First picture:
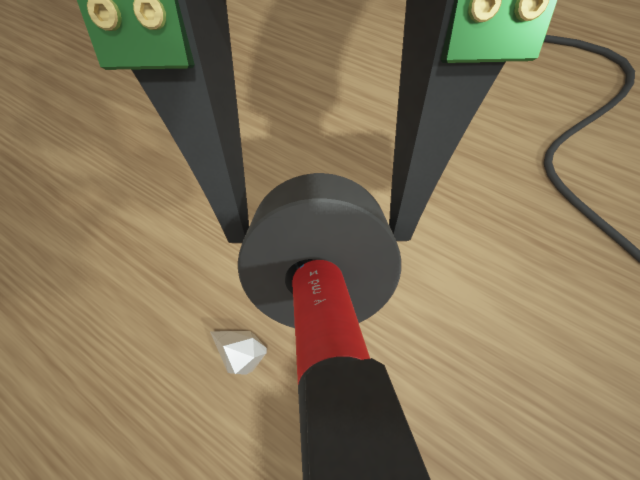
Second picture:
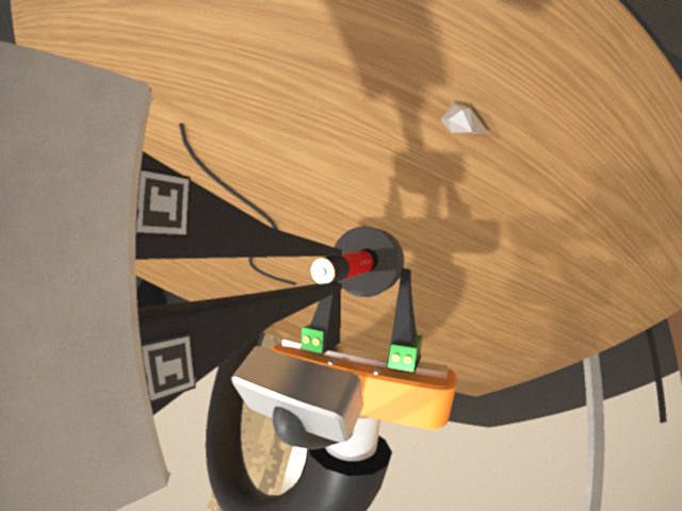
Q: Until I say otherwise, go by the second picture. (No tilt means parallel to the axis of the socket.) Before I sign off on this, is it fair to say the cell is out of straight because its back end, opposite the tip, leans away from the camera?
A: Yes
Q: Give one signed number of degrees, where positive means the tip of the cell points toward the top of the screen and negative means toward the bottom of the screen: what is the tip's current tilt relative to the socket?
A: 3
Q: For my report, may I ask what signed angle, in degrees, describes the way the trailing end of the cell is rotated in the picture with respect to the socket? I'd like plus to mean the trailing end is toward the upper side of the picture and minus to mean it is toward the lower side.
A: -3°
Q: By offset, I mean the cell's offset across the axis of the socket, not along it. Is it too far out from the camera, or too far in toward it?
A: Too far out from the camera, 2.3 mm.
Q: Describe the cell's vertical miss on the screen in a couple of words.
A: Too far down
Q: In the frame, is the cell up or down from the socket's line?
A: It's down from the line in the frame.
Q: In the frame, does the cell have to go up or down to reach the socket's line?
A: It has to go up in the frame.
